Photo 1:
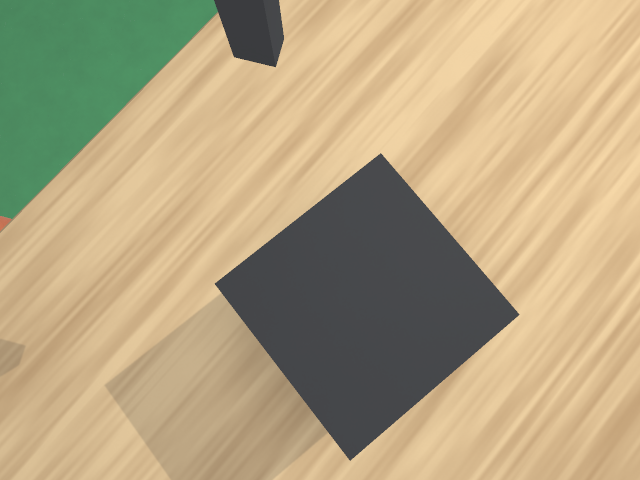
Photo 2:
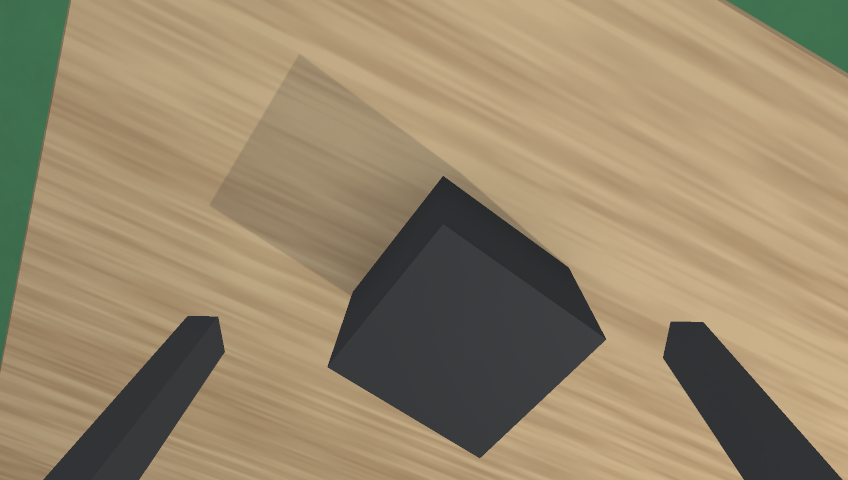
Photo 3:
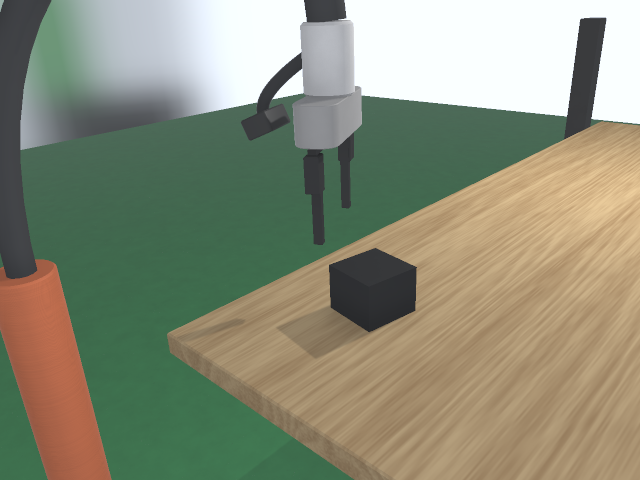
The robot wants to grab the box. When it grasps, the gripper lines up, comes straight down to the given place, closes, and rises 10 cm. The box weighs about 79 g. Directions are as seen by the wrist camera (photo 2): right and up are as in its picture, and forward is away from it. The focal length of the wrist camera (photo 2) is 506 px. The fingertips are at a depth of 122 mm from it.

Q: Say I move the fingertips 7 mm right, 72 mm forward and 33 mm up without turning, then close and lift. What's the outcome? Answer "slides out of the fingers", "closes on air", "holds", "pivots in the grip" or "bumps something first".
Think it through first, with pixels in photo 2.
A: Open fingertips: (315, 212) and (592, 214)
Their height above the table: 32 mm
Way in: clear.
The fingers overlap it by 27 mm from their tips.
They meet a corner or a slope.
That's too steep for friction to hold.
Answer: slides out of the fingers

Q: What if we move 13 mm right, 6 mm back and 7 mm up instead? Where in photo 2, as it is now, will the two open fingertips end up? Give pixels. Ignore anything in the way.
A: (269, 305) and (734, 310)

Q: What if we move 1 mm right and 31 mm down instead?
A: (226, 458) and (667, 467)

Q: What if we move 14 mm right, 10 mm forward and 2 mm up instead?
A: (291, 317) and (701, 322)

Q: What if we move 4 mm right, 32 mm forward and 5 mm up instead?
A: (279, 295) and (628, 298)

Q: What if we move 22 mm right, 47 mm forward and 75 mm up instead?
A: (343, 85) and (662, 84)

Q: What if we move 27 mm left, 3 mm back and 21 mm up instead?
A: (107, 247) and (554, 250)
